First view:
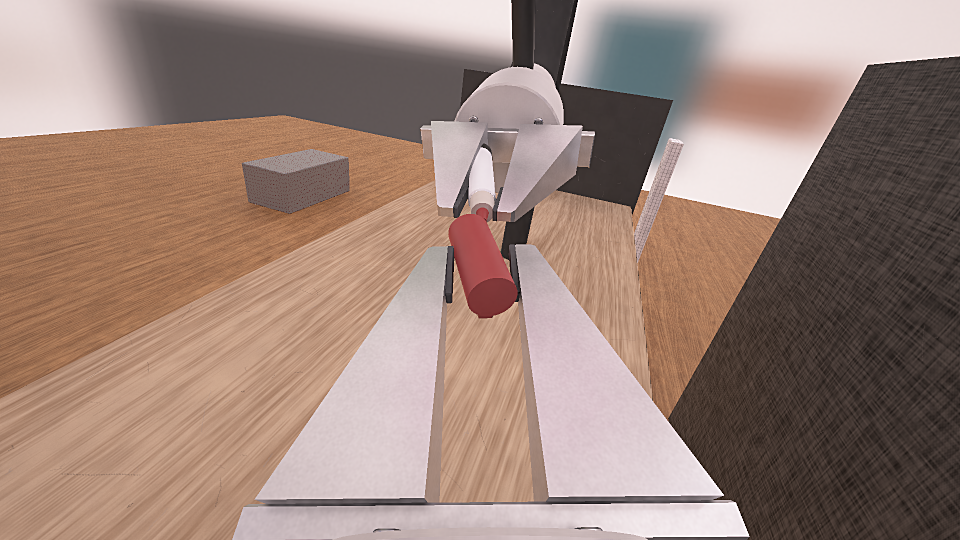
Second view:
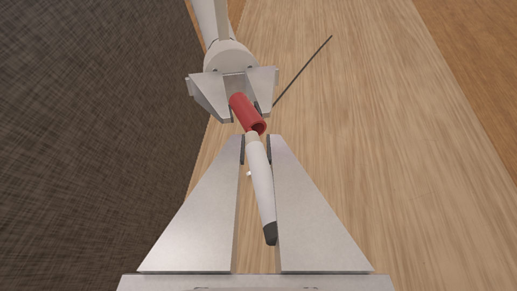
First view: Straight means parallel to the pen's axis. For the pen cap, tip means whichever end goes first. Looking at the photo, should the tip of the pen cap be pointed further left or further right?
It should be pointed further right.
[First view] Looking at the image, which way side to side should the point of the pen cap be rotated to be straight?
Right
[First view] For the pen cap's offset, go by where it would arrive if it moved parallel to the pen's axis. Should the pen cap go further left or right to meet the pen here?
right
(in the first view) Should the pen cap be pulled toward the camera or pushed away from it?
pulled
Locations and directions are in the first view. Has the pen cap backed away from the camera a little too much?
Yes
